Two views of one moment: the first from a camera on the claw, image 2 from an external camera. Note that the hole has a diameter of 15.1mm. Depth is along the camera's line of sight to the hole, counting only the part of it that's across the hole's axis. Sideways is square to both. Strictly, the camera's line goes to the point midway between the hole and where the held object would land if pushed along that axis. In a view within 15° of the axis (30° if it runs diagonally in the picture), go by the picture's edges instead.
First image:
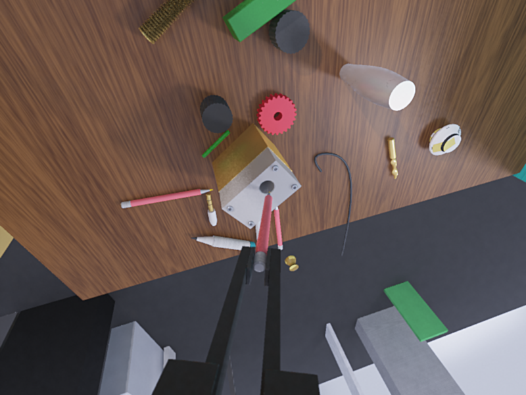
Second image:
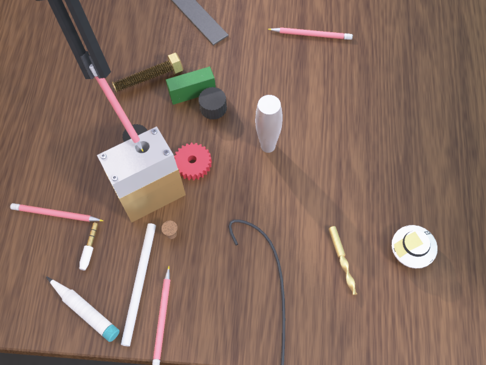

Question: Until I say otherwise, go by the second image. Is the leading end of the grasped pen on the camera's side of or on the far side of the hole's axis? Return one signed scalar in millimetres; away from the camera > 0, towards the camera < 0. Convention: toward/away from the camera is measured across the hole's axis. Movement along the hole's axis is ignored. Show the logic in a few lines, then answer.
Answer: The second image: leading end at (142, 151), hole at (142, 146)
The first image: leading end at (269, 191), hole at (267, 187)
Let g be the gap along the axis, d the offset away from the second image's camera, and s the offset to the right in the second image
s ≈ -1.1 mm
In the second image it looks -4.7 mm out along the axis: 0.57 g + 0.82 d = -4.7
In the first image it looks 5.0 mm out along the axis: 0.58 g - 0.79 d - 0.2 s = 5.0
Solving: g = 0.2 mm, d = -5.9 mm
Final answer: -5.9
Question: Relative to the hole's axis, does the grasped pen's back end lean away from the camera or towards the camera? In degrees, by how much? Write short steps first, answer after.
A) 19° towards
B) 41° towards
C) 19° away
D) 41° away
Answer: Leading end at (142, 151)
50 mm back along its center line: (122, 116)
If it were straight, that would be at (132, 124)
The difference has a component of 13.1 px away from the camera
At about 0.81 px/mm, that's 13.1 / 0.81 = 16.2 mm
Its back end leans asin(16.2 / 50) = 19° that way, so its leading end points towards the camera
Final answer: C
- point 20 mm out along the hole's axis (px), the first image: (272, 199)
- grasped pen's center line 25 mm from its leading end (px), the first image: (268, 202)
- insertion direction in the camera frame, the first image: [-0.22, -0.56, 0.80]
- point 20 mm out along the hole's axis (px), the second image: (138, 136)
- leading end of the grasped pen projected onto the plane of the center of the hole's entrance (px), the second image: (143, 151)
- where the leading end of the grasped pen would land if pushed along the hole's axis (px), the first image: (269, 191)
